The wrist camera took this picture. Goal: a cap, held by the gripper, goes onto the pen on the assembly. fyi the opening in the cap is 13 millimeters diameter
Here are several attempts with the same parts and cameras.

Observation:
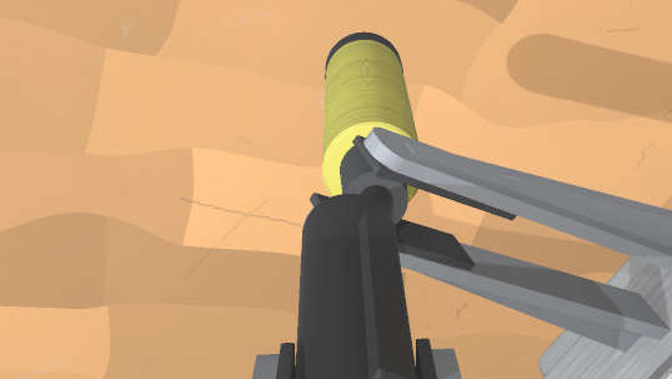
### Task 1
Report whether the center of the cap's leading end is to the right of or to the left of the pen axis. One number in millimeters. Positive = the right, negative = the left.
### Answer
-4.8

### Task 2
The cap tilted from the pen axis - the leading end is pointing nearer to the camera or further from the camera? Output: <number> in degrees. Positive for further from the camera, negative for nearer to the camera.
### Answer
-2

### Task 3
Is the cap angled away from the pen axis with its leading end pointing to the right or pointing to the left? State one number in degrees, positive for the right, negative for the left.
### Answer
-1

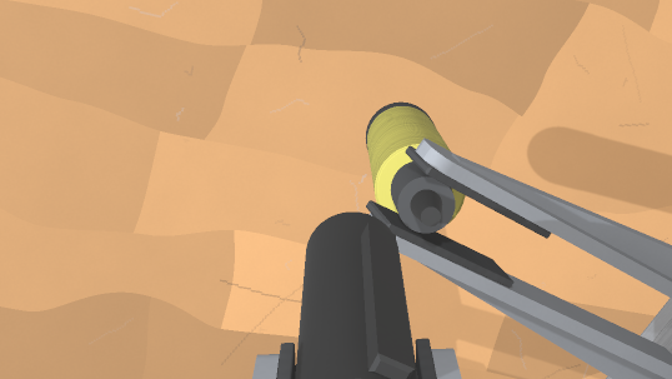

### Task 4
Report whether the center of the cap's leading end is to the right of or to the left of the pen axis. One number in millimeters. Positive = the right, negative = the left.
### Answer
-14.6

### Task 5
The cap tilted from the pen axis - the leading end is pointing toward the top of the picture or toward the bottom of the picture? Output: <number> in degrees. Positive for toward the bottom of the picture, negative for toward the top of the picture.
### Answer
-7

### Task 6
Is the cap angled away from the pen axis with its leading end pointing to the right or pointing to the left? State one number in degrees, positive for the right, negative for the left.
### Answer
0

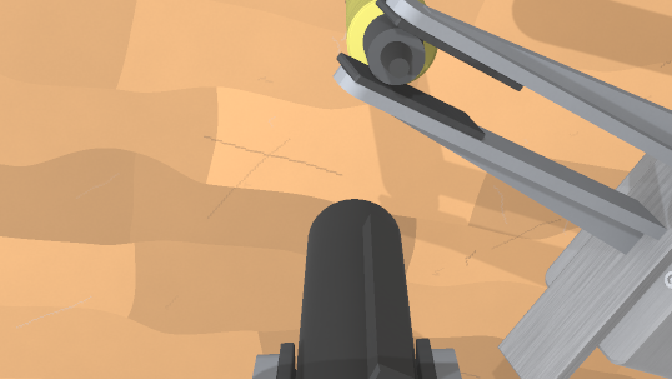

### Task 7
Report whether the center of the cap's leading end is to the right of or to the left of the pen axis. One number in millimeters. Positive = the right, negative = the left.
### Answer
-11.1

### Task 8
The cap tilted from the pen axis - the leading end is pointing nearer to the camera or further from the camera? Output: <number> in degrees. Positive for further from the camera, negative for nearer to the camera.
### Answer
-3

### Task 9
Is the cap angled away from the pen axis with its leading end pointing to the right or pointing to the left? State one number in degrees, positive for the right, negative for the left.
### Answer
1

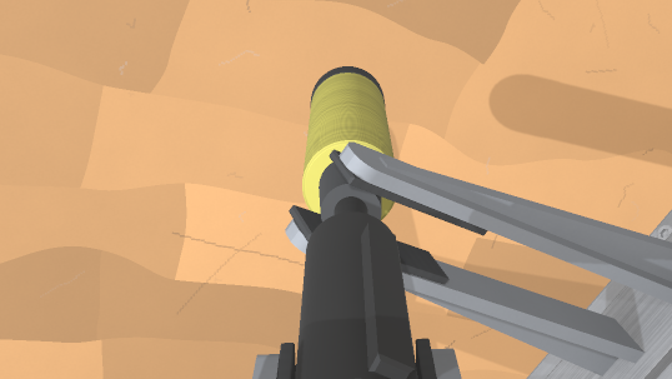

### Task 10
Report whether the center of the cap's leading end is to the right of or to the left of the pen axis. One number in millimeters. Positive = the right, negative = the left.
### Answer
0.0

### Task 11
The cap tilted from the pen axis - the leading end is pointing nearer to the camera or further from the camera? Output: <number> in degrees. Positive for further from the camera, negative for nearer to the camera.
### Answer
0

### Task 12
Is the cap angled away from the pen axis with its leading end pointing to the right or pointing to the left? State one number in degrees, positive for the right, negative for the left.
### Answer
0
